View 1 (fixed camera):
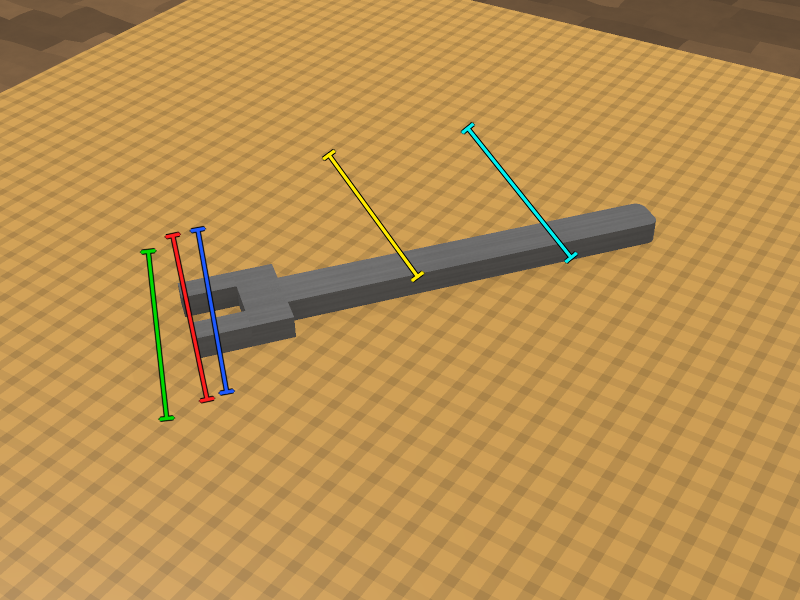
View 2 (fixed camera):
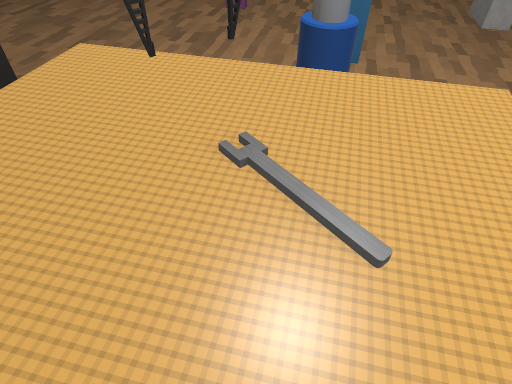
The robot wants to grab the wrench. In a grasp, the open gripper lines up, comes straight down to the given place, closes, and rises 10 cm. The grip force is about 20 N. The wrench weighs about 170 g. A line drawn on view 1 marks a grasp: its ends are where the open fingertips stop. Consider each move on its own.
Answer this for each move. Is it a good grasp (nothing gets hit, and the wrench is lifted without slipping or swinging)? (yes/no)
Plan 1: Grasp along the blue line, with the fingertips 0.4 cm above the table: yes
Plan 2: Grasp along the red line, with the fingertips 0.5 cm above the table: yes
